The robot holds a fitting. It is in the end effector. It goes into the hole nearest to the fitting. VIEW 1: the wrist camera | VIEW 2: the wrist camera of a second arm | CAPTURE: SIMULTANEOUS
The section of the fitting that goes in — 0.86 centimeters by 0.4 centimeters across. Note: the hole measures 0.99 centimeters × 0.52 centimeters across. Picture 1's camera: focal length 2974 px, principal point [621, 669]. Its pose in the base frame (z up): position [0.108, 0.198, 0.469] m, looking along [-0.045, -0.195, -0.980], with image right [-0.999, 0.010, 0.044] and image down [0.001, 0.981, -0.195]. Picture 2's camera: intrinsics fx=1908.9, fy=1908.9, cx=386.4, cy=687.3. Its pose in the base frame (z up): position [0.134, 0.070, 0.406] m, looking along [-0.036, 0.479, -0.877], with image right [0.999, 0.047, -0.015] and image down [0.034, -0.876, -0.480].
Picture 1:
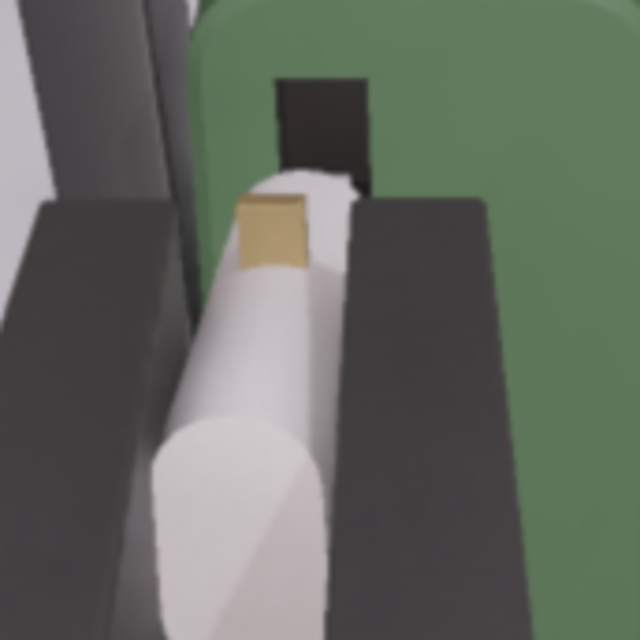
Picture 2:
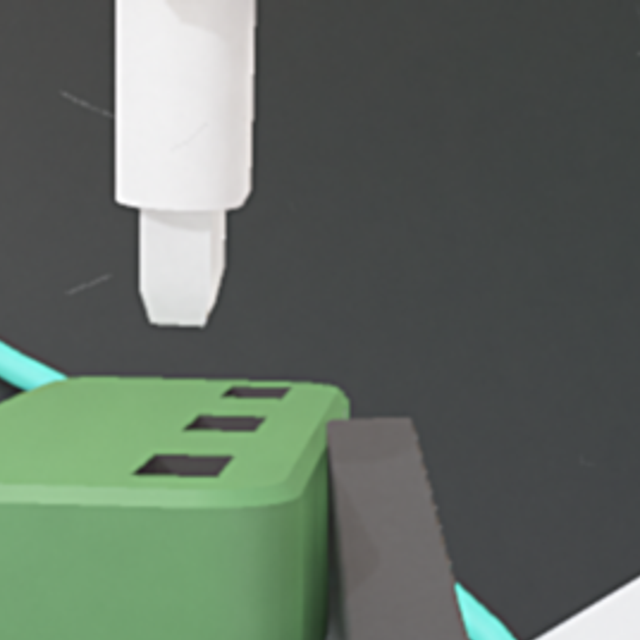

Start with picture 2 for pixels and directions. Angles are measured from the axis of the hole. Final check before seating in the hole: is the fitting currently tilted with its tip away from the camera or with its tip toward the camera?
It is tilted with its tip 8° away from the camera.

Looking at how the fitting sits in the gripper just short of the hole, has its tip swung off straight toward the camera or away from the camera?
Its tip has swung 8° away from the camera.

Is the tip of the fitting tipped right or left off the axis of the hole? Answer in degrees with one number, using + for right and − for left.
-1

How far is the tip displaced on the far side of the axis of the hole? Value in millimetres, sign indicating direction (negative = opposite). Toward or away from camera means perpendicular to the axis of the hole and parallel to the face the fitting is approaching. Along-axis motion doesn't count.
0
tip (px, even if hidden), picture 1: [319, 241]
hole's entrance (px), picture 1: [324, 159]
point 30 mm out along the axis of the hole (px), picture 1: [297, 434]
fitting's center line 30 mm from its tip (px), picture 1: [262, 465]
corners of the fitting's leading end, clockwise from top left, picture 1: [288, 183], [344, 182], [351, 298], [296, 298]
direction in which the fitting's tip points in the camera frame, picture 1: [0.00, -0.46, 0.89]
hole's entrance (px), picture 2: [184, 465]
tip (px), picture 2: [183, 312]
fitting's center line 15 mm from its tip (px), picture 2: [186, 52]
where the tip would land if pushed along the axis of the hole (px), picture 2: [183, 464]
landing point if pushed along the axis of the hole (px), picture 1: [327, 165]
